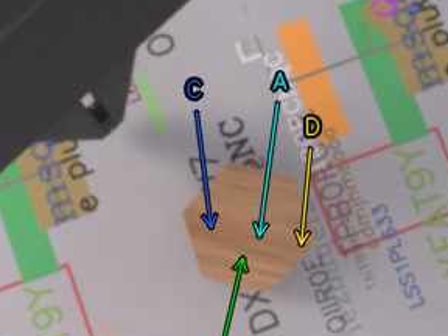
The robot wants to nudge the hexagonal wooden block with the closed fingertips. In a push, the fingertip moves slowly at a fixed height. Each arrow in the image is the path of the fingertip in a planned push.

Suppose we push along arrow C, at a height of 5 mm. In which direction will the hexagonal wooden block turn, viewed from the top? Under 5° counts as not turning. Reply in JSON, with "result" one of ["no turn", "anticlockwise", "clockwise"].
{"result": "anticlockwise"}
